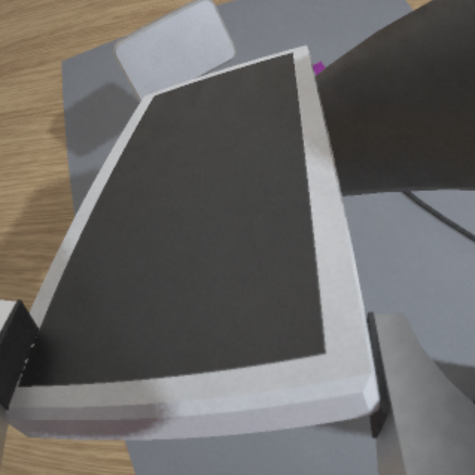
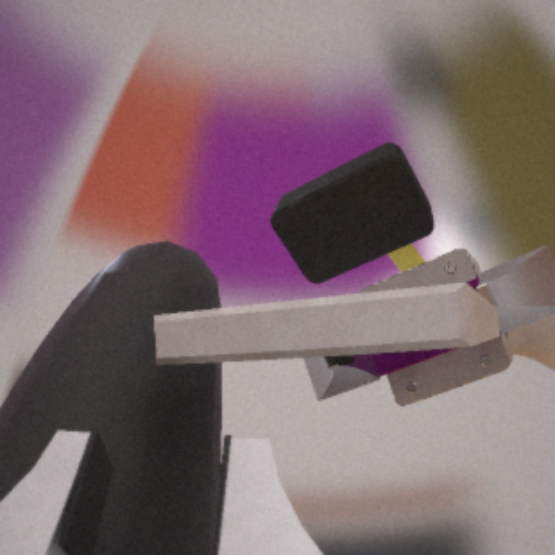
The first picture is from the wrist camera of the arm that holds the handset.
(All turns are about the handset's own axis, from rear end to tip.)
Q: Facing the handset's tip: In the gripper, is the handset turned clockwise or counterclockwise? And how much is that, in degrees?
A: clockwise, 16°
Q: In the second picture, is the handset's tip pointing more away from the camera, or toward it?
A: toward
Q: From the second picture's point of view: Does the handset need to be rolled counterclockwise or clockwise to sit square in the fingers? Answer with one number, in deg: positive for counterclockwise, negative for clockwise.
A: 16
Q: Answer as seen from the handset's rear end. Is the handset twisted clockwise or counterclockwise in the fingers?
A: counterclockwise
